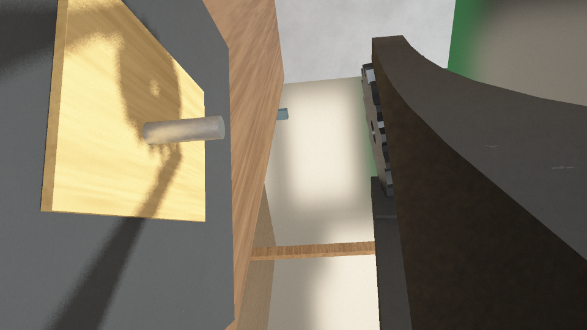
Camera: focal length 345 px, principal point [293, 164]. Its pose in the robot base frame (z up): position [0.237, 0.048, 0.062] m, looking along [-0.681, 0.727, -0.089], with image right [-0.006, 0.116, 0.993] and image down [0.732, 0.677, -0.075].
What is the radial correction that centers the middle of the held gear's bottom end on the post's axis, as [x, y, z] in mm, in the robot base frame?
[-0.2, -7.1, 0.0]
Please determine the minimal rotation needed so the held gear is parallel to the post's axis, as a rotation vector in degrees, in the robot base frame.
[-7, 2, 0]
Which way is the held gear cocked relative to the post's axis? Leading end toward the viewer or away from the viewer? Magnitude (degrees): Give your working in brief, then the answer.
Leading end at [373, 132]
10 mm back along its center line: [405, 126]
If it were straight, that would be at [405, 129]
The difference has a component of 0.4 px toward the viewer
At about 0.78 px/mm, that's 0.4 / 0.78 = 0.5 mm
Its tail end leans asin(0.5 / 10) = 3° that way, so its leading end points away from the viewer
=> 3° away
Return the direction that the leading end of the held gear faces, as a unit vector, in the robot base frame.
[0.03, 0.12, -0.99]
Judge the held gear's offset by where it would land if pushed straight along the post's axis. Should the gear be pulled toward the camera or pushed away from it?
pulled
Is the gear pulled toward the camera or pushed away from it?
pushed
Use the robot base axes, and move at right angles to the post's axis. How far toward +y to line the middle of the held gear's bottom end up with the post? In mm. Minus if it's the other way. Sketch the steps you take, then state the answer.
Move toward the bottom of the picture ≈ -5.5 mm, along [0.66, 0.75, 0.00]
Move away from the viewer ≈ -4.5 mm, along [-0.75, 0.66, 0.00]
y: -5.5 × 0.75 + -4.5 × 0.66 = -7.1 mm
=> -7.1
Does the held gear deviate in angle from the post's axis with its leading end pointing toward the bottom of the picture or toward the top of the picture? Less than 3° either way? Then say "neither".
Down
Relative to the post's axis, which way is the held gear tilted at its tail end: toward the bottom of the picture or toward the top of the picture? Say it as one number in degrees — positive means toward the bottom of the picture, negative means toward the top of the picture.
-6
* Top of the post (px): [221, 127]
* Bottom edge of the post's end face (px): [222, 138]
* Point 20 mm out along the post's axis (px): [284, 121]
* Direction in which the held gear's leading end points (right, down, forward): [-0.97, 0.18, 0.15]
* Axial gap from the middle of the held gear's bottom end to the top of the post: 47.2 mm
